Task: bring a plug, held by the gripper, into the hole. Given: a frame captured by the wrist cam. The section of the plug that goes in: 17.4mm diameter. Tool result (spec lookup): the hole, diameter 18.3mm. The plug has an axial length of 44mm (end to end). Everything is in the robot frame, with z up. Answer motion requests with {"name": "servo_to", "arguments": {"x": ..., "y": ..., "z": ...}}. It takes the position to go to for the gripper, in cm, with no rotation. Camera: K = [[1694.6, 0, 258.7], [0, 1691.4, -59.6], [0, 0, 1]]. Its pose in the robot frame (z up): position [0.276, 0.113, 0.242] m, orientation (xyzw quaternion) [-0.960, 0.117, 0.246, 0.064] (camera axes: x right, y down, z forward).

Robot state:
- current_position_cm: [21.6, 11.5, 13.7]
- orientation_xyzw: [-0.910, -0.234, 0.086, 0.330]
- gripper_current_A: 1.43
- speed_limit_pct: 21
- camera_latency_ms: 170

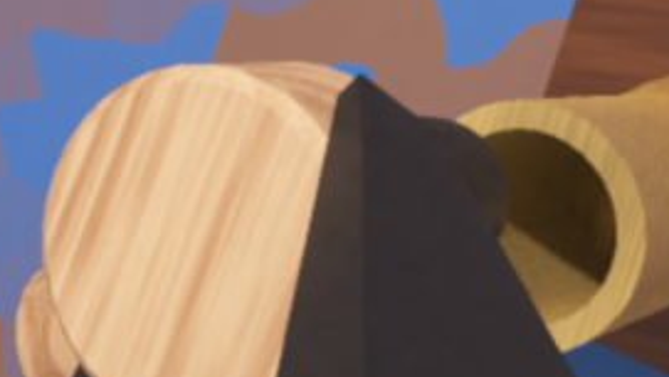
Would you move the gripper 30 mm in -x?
{"name": "servo_to", "arguments": {"x": 18.6, "y": 11.5, "z": 13.7}}
